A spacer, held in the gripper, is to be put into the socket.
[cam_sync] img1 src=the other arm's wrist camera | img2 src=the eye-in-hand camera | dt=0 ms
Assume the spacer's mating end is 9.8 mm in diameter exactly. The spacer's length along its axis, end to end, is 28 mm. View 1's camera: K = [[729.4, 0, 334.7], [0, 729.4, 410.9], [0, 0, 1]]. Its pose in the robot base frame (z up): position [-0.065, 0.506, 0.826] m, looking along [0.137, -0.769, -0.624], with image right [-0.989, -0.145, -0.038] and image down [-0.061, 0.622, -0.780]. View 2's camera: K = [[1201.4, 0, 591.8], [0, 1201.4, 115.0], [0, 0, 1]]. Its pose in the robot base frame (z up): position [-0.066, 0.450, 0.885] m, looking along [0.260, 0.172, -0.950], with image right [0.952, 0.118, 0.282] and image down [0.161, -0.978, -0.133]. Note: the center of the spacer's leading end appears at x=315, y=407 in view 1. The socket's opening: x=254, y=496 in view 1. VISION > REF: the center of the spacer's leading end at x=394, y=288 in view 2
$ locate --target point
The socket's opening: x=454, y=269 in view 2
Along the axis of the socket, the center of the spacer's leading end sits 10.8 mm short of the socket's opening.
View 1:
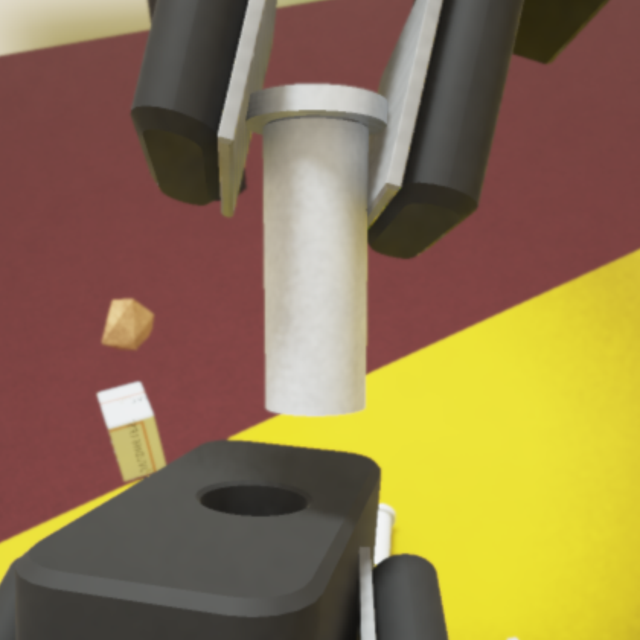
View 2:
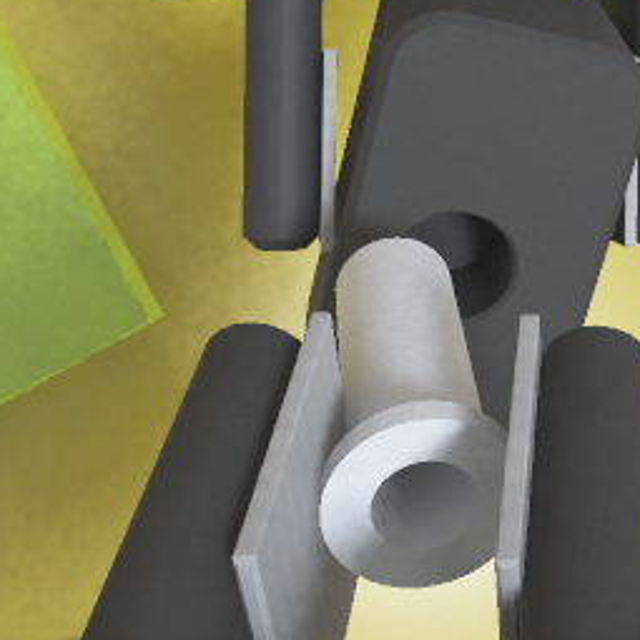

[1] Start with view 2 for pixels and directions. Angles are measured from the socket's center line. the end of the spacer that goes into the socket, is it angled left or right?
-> left

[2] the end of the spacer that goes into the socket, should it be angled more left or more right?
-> right

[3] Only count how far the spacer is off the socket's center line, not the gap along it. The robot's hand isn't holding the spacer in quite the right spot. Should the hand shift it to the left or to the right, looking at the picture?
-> It should shift it to the right.

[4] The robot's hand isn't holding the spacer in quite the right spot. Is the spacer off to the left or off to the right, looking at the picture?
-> It's off to the left.

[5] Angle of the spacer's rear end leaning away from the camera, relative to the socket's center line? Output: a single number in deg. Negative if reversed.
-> 1

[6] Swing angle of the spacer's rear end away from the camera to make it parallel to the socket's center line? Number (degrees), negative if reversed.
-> -1

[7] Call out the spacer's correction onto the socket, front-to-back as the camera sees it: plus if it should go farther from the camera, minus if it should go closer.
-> +4 mm

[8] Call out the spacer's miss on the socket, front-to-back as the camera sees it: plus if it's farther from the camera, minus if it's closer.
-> -4 mm

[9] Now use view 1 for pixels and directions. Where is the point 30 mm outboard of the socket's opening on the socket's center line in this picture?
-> x=268, y=204

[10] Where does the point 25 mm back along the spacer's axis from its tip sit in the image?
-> x=315, y=140

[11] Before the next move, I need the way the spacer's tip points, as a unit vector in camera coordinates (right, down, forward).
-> [0.00, 0.99, 0.17]

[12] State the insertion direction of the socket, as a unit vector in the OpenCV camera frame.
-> [-0.07, 0.98, 0.19]

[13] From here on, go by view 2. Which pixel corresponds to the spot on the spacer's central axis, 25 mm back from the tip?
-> x=420, y=474

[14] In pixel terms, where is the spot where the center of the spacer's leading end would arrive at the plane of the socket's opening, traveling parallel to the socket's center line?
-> x=393, y=233

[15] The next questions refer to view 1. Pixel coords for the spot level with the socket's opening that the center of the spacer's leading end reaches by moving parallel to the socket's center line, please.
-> x=309, y=511
